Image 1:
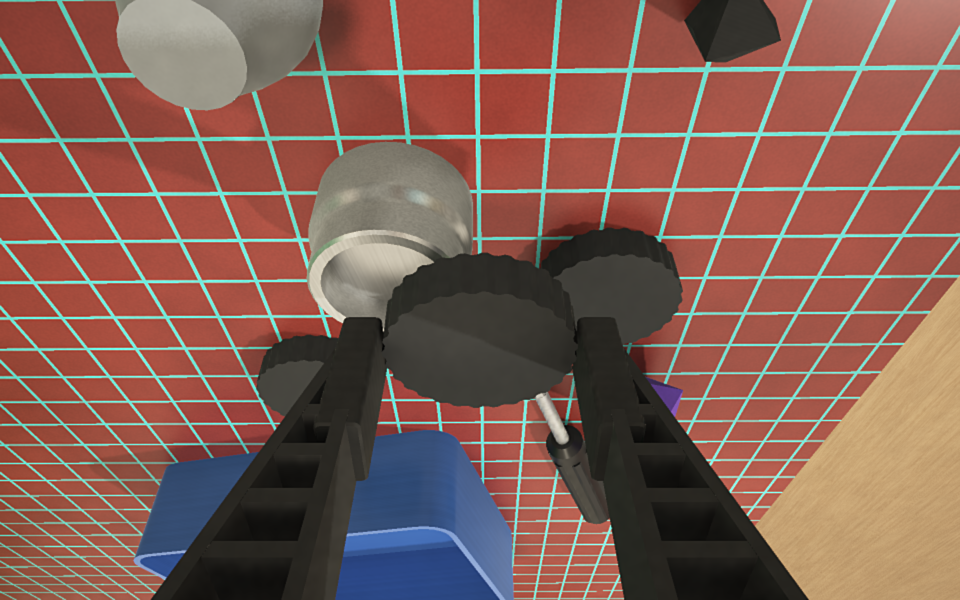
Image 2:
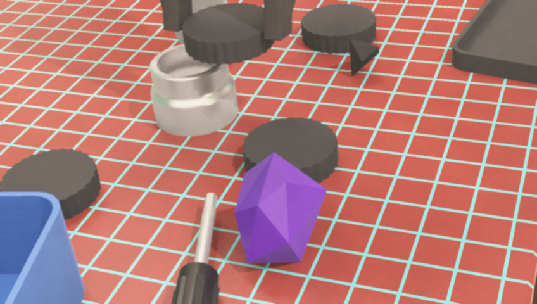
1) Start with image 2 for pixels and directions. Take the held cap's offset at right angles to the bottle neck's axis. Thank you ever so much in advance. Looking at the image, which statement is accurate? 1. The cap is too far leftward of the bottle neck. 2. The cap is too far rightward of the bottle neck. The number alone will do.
2

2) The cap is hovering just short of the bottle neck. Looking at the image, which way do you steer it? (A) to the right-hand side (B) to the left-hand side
B

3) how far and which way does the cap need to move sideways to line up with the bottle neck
22 mm left

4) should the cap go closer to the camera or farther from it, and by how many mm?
farther from the camera, 10 mm
